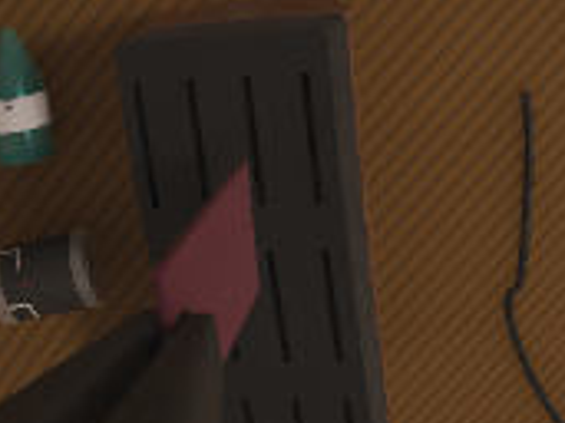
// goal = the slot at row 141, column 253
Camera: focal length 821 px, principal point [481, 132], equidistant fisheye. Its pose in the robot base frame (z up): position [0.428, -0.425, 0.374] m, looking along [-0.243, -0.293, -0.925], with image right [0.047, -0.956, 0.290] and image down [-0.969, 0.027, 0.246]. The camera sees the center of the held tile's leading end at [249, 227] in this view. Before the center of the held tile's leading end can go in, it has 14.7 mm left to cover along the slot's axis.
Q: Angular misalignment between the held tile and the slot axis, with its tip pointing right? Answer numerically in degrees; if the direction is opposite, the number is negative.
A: -1
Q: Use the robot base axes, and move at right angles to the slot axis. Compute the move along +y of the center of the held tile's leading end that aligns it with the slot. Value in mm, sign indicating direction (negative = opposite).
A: +1.7
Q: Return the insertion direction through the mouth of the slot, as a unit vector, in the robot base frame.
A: [0.03, -0.30, -0.95]
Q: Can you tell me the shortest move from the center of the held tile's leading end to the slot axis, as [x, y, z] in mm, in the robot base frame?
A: [24.6, 1.7, 0.3]
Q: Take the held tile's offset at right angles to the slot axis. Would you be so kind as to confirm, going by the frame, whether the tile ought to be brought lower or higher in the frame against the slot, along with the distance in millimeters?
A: Higher, 24.6 mm
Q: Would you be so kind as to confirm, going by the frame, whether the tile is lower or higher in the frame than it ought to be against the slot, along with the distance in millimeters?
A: Lower, 24.6 mm
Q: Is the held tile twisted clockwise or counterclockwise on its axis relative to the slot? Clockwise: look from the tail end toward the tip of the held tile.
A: Clockwise
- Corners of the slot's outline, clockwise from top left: [241, 75], [250, 75], [266, 205], [258, 205]
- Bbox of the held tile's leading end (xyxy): [239, 162, 259, 289]
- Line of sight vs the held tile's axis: 27°
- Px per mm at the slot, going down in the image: 2.9
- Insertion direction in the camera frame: [0.01, -0.27, 0.96]
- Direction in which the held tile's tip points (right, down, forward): [-0.02, -0.28, 0.96]
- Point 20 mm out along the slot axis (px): [236, 160]
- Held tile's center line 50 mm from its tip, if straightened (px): [201, 296]
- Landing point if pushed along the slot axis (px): [260, 211]
